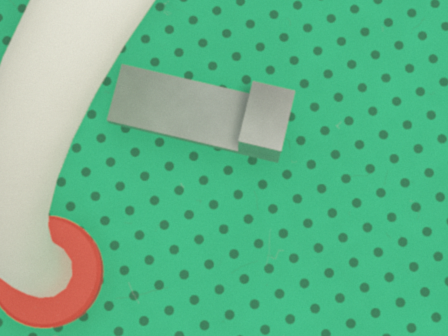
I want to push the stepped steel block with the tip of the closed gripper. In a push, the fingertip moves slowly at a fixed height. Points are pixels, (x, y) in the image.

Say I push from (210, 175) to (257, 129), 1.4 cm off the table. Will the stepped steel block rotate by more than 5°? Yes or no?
Yes
